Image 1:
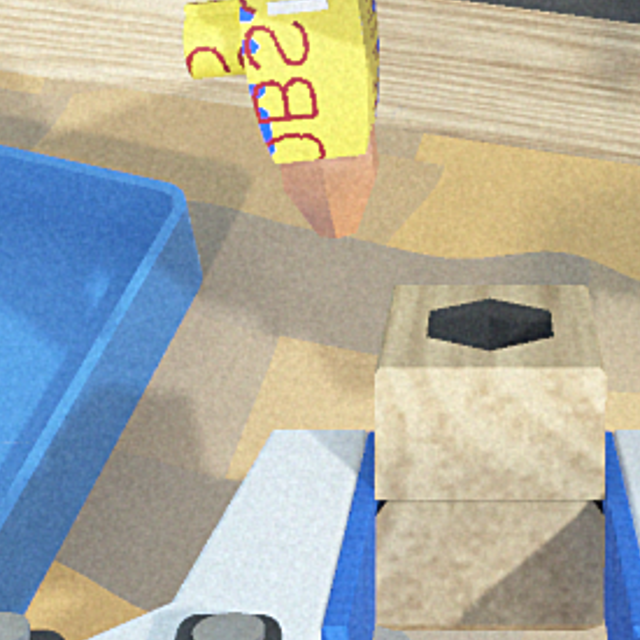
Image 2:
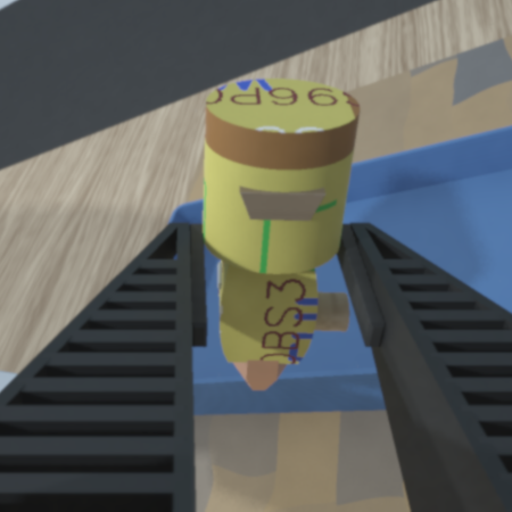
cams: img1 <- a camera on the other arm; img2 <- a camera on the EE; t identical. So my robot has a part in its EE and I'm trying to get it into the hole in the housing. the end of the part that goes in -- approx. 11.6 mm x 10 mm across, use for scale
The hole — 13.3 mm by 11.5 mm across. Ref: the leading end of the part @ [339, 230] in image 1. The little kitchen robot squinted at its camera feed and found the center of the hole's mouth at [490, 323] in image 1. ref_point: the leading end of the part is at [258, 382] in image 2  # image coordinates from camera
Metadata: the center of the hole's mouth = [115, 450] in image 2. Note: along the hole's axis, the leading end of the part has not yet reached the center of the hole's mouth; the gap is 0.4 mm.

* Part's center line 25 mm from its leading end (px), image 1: [311, 11]
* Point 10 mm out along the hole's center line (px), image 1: [490, 217]
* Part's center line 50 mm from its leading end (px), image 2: [276, 167]
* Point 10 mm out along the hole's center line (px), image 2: [115, 419]
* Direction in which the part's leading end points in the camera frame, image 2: [0.00, 0.84, 0.55]
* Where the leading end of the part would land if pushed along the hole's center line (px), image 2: [257, 383]
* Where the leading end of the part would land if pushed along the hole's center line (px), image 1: [339, 234]

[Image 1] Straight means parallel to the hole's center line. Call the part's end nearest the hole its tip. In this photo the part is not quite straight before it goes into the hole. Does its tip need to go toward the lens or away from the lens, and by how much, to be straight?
Toward the lens, 3°

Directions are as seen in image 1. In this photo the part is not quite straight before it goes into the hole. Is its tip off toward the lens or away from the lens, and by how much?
Away from the lens, 3°

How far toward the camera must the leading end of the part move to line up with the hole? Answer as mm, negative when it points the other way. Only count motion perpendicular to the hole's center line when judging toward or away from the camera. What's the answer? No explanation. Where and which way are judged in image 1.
28

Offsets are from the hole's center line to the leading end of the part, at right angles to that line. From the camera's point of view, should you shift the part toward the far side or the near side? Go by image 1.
The near side

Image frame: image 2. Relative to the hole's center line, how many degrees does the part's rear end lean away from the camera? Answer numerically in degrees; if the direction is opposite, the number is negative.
6

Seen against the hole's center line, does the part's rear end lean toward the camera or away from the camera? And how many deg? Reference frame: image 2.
Away, 6°
